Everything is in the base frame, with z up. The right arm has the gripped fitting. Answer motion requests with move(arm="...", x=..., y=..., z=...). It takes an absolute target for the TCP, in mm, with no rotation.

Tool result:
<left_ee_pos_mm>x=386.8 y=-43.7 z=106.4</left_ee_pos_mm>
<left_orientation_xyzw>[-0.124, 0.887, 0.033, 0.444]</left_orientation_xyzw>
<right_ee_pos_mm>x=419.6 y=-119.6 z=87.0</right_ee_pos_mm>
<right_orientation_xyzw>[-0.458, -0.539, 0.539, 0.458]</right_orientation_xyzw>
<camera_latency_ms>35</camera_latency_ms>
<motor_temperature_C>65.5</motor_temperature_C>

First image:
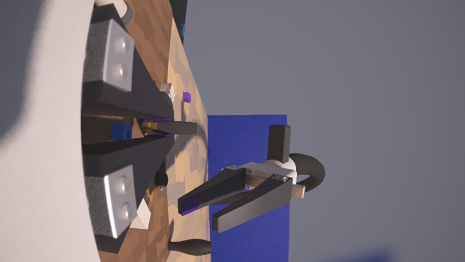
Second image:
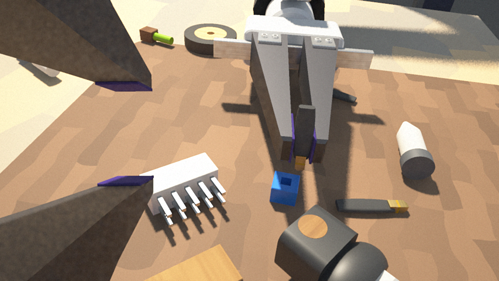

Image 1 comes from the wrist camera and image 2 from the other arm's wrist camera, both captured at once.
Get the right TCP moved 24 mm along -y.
move(arm="right", x=419.6, y=-143.6, z=87.0)
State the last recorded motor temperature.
65.5 C
